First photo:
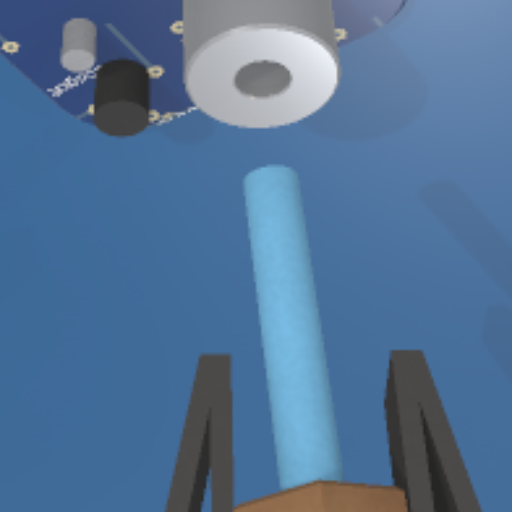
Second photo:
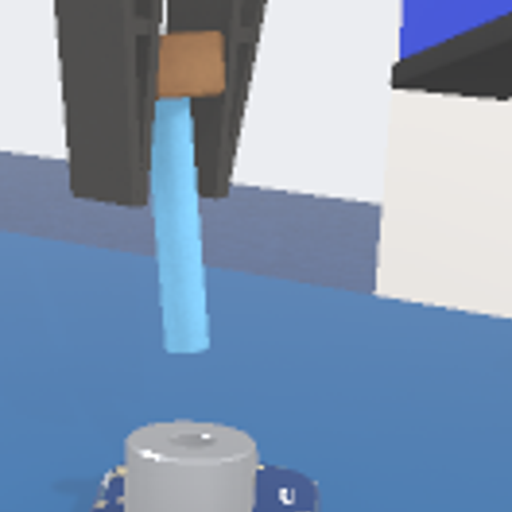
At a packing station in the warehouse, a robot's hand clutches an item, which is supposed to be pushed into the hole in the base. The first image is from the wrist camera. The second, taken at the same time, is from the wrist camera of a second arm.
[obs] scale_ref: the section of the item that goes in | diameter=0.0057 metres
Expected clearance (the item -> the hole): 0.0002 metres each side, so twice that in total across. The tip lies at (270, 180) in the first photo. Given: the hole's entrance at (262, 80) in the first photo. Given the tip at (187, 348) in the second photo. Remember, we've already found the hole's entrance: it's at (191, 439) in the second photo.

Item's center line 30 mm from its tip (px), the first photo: (311, 481)
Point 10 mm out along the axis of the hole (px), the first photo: (268, 153)
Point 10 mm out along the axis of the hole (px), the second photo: (195, 367)
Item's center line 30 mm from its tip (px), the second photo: (168, 115)
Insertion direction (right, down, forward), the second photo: [-0.07, 0.96, 0.26]
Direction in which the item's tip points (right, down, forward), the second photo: [0.06, 0.97, 0.25]
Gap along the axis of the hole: 12.3 mm
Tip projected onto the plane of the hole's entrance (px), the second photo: (183, 437)
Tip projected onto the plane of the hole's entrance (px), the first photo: (263, 88)
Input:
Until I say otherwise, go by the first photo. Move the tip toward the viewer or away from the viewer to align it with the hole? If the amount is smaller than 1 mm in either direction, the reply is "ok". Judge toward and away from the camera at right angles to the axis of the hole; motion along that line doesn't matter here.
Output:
Toward
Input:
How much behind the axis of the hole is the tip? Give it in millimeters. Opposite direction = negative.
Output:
1.3
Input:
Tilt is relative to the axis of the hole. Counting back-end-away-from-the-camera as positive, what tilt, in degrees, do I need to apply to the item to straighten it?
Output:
-7 degrees
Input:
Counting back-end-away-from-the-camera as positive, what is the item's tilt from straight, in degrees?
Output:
7 degrees
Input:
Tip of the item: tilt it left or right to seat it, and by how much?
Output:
Right by 3°
